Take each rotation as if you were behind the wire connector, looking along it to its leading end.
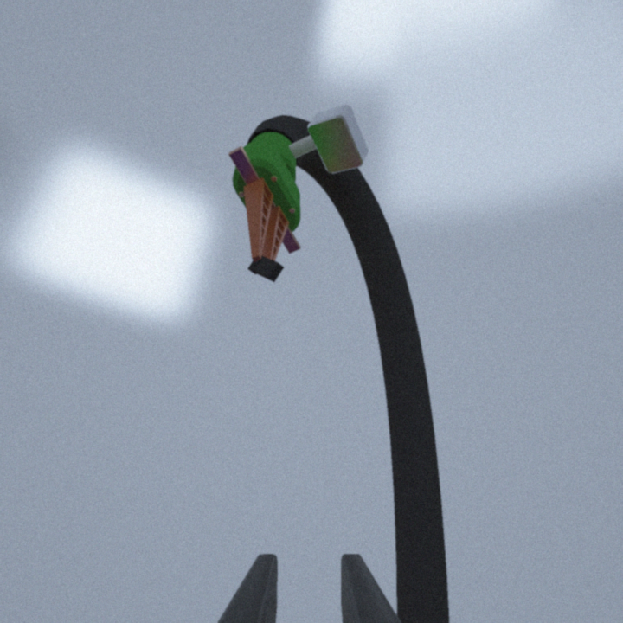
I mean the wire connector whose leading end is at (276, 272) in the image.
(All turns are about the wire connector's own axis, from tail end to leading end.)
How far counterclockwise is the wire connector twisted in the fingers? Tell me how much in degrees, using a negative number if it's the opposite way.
-18
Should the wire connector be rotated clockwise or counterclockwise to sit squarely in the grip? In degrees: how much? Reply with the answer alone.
Counterclockwise, 18°
